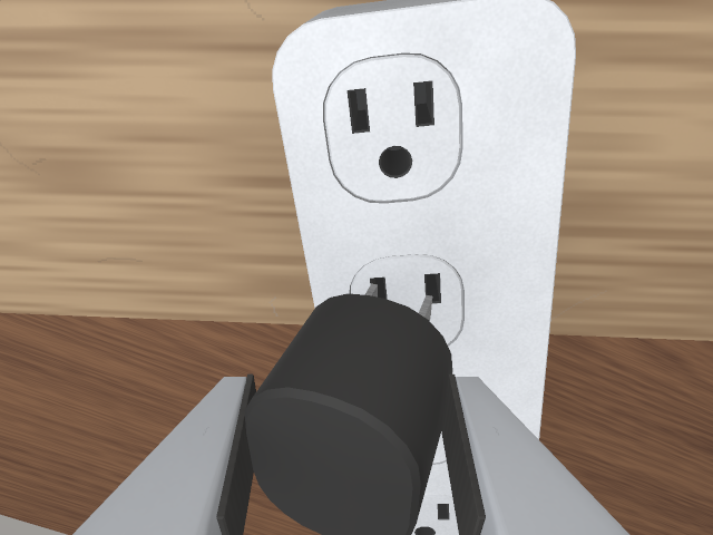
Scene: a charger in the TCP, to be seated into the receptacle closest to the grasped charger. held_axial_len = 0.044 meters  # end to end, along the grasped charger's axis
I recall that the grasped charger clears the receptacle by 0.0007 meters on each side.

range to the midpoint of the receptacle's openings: 12.2 cm
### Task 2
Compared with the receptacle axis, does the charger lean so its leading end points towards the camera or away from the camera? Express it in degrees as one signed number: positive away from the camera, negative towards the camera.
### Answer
-1
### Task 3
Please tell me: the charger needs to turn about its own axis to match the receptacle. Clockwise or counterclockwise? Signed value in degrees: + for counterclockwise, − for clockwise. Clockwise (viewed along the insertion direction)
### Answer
7
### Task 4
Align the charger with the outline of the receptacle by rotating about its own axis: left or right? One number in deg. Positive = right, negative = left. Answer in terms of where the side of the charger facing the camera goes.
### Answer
-7
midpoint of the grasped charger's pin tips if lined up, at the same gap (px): x=407, y=319
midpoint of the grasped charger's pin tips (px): x=400, y=317
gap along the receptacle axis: 4 mm
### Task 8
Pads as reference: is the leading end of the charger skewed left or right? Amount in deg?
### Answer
21° right
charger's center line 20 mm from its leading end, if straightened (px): x=402, y=378
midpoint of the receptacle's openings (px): x=407, y=308
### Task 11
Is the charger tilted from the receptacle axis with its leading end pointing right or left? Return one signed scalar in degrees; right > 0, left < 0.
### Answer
17
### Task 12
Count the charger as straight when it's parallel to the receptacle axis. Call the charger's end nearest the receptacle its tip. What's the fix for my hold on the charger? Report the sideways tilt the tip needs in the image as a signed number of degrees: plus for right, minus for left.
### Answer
-17°
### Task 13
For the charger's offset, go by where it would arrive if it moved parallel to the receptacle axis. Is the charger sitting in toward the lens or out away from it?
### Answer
in
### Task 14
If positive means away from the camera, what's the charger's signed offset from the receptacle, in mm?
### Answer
-1 mm
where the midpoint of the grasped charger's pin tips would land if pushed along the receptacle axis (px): x=399, y=306
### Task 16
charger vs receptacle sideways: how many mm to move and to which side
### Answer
2 mm, right
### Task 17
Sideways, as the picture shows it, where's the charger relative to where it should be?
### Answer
Too far left
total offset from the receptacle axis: 2 mm
